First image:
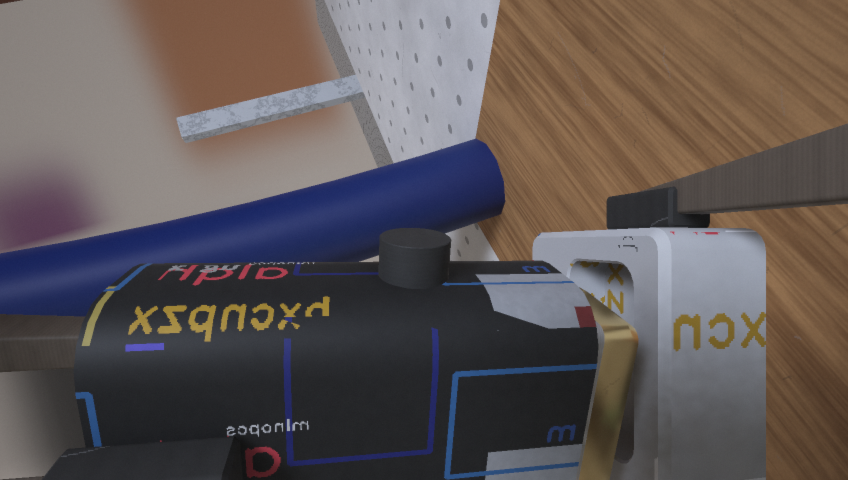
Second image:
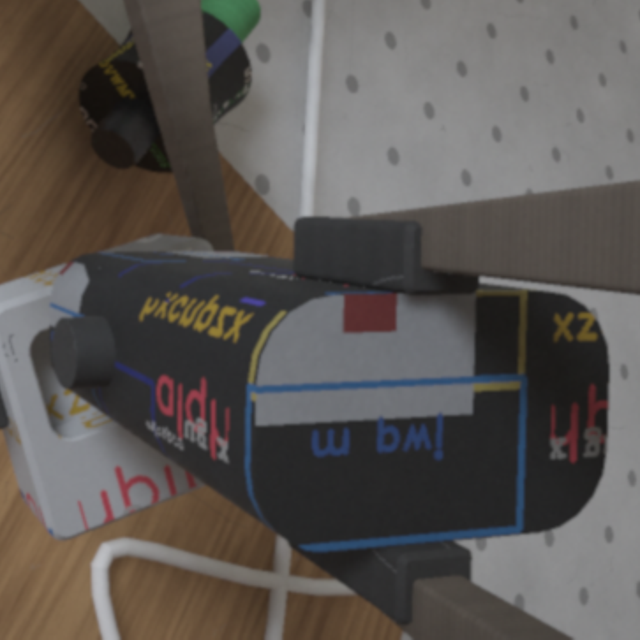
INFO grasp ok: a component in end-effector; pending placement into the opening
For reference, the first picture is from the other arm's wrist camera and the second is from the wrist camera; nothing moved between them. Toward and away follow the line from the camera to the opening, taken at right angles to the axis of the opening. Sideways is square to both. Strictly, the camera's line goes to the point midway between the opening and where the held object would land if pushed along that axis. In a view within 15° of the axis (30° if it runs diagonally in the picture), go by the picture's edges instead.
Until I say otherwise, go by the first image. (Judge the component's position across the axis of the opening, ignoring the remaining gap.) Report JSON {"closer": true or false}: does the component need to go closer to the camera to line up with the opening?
{"closer": false}

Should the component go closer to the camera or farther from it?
Farther

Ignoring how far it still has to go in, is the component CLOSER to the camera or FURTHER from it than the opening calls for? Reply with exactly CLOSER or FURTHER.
CLOSER

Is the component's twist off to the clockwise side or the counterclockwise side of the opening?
clockwise

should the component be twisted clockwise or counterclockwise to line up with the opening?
counterclockwise

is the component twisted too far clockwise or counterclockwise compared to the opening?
clockwise

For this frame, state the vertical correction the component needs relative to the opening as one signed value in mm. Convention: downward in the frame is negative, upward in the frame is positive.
+5 mm

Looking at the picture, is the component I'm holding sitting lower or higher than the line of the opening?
lower

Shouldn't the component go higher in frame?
Yes
